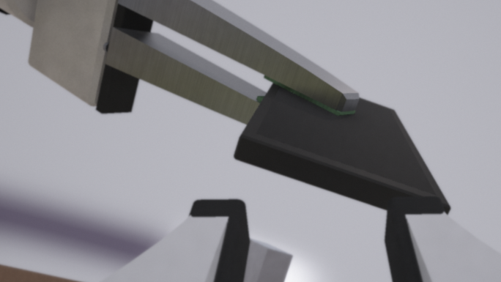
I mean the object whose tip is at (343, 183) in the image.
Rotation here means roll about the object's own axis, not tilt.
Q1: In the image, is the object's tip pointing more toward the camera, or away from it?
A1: toward
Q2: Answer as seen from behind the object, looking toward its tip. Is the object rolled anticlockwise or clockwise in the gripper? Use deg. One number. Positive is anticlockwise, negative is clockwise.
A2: -1
